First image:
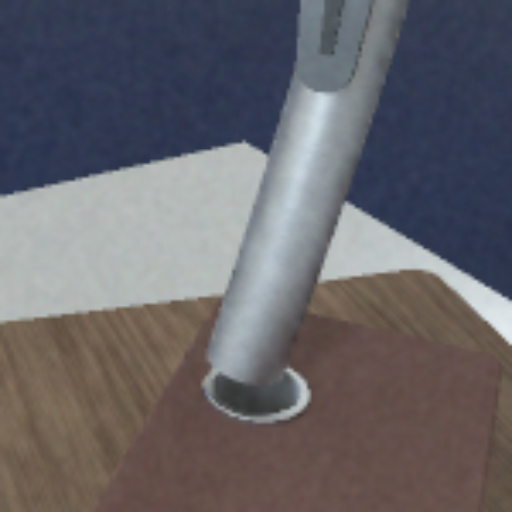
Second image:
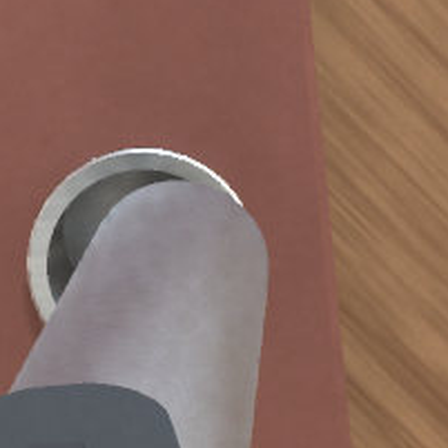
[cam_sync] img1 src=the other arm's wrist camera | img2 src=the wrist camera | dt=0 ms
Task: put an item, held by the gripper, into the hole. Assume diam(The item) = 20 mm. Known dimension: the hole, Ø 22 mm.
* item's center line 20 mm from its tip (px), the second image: [159, 328]
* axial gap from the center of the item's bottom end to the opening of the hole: 6 mm
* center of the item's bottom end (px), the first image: [244, 364]
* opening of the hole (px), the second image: [142, 265]
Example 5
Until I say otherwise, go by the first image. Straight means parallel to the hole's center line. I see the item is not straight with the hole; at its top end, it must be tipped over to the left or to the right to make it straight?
It must be tipped to the left.
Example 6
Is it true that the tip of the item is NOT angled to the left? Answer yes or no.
no
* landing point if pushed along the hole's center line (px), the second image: [176, 262]
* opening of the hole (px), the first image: [257, 387]
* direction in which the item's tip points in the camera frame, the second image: [0.17, -0.39, 0.91]
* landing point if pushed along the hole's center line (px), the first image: [242, 383]
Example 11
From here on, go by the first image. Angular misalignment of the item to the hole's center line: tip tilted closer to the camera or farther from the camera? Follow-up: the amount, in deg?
7° closer
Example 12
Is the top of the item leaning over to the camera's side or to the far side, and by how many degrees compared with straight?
To the far side, 7 degrees.
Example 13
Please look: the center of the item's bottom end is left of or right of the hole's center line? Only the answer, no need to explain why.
left
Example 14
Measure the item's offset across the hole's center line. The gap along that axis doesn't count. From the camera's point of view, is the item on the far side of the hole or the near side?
The far side
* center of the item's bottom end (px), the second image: [178, 268]
